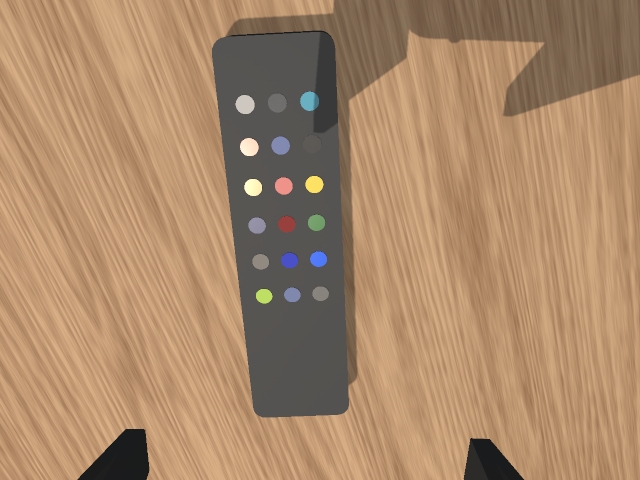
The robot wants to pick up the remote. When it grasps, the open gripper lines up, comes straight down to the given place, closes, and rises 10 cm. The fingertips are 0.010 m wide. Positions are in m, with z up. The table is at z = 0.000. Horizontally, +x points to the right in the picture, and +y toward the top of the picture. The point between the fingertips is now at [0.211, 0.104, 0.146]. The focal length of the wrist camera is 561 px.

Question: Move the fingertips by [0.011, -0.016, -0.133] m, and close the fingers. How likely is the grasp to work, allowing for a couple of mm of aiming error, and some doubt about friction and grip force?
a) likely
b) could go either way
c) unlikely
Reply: c
